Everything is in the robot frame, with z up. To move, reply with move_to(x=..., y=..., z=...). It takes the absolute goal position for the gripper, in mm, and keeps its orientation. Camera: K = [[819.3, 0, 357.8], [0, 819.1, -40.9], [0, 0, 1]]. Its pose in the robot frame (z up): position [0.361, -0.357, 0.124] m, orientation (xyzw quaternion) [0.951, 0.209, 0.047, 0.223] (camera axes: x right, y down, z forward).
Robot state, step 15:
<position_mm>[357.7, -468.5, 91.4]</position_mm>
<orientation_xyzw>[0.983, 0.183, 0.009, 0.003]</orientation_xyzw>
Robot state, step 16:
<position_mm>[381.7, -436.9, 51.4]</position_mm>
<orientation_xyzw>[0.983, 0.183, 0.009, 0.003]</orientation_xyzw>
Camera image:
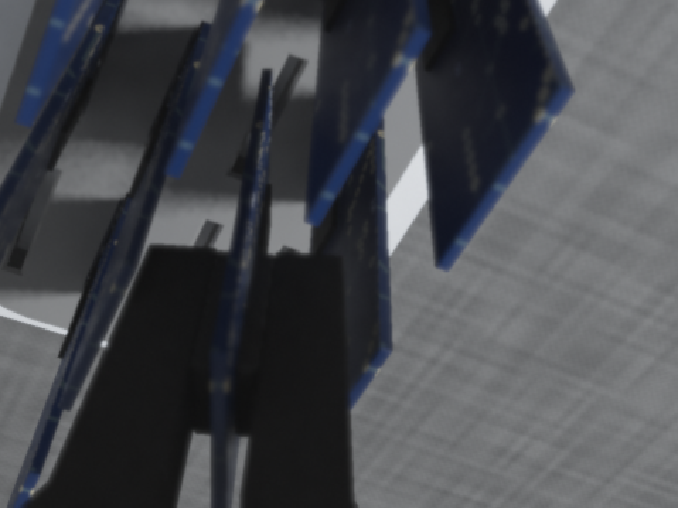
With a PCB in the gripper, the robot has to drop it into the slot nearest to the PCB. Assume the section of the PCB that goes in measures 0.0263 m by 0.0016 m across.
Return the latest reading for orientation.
[0.983, 0.183, 0.009, 0.003]
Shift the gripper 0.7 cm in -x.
move_to(x=374.7, y=-436.9, z=51.4)
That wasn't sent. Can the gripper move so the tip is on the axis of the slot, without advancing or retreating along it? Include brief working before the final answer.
Now at [381.7, -436.9, 51.4]
Move by [0.1, -2.8, 0.0]
x: 381.7 + 0.1 = 381.8
y: -436.9 - 2.8 = -439.7
z: 51.4 + 0.0 = 51.4
=> move_to(x=381.8, y=-439.7, z=51.4)
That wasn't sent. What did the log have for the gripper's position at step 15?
[357.7, -468.5, 91.4]
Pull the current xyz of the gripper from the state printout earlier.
[381.7, -436.9, 51.4]
